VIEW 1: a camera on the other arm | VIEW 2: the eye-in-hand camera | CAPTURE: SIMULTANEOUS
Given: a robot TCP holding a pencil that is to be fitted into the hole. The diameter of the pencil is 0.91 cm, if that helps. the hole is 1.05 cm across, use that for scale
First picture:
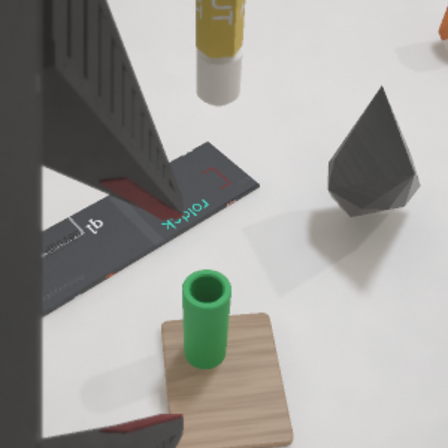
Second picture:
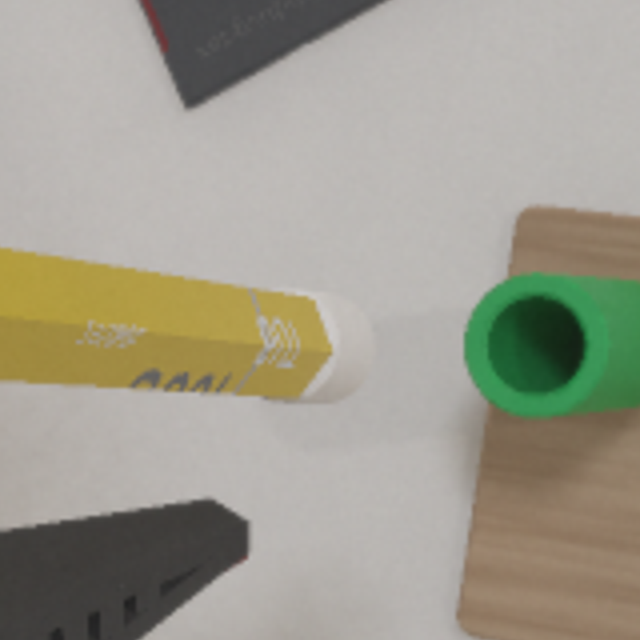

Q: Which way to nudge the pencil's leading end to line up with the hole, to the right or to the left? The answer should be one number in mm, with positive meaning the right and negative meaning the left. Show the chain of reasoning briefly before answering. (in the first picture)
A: Leading end at (218, 95), hole at (206, 288)
Gap along the axis ≈ 66.4 mm
Pushed straight in, it lands at (210, 287)
Its miss has a component of 4.1 px to the right
Scale that way ≈ 3.22 px/mm
Offset = 4.1 / 3.22 = 1.3 mm
Final answer: -1.3
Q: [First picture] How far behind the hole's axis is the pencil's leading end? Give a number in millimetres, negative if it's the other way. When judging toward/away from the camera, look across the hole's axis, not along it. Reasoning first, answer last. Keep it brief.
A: The first picture: leading end at (218, 95), hole at (206, 288)
The second picture: leading end at (325, 349), hole at (534, 345)
Let g be the gap along the axis, d the offset away from the first picture's camera, and s the offset to the right in the first picture
s ≈ 1.3 mm
In the first picture it looks 40.0 mm out along the axis: 0.6 g + 0.8 d = 40.0
In the second picture it looks 0.0 mm across the axis (down is positive): -0.96 d + 0.29 s = 0.0
Solving: g = 66.1 mm, d = 0.4 mm
Final answer: 0.4
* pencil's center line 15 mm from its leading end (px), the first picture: (220, 21)
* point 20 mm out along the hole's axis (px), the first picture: (207, 245)
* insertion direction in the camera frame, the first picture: [-0.01, 0.50, 0.87]
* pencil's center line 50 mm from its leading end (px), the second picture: (50, 319)
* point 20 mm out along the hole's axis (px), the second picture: (478, 346)
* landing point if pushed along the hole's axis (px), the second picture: (546, 345)
